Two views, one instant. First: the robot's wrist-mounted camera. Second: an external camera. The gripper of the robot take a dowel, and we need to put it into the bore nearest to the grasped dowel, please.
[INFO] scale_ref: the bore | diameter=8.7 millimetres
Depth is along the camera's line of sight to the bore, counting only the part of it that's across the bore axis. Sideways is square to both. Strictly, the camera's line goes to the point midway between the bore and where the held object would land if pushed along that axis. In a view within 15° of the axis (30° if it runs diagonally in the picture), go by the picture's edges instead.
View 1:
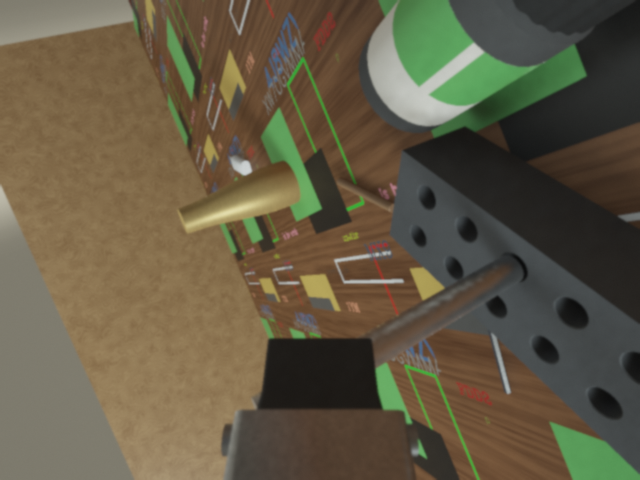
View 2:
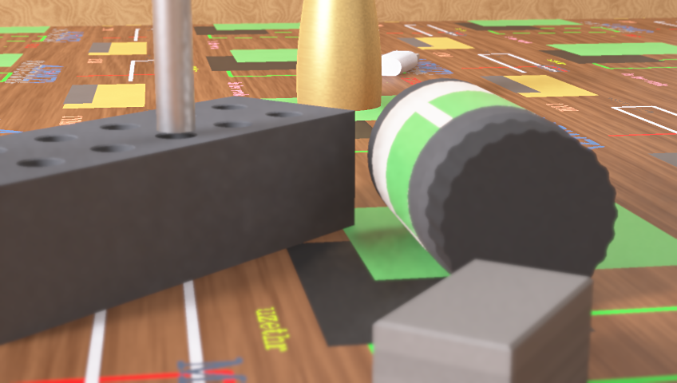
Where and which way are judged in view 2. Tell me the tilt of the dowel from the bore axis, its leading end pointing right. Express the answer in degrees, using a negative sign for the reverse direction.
0

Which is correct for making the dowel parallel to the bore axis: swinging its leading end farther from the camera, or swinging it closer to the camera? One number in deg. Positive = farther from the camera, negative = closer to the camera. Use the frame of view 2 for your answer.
0
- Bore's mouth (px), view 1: (513, 267)
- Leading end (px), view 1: (510, 268)
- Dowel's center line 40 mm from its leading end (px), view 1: (398, 334)
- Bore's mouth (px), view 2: (176, 135)
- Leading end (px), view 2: (176, 129)
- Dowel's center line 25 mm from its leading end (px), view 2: (172, 14)
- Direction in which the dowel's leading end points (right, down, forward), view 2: [0.00, 0.97, 0.24]
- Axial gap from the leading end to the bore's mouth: 1.3 mm
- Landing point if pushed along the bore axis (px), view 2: (176, 135)
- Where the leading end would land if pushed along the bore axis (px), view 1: (513, 267)
